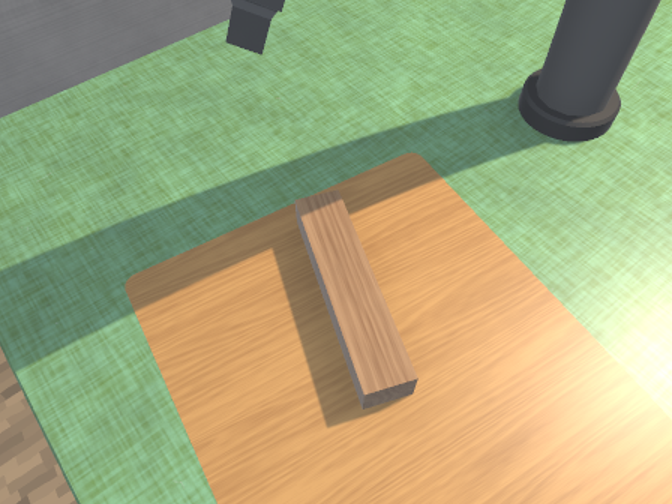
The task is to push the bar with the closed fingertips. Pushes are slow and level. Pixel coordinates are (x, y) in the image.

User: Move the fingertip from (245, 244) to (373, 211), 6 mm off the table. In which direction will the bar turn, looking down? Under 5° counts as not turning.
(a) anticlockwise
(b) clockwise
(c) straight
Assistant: b
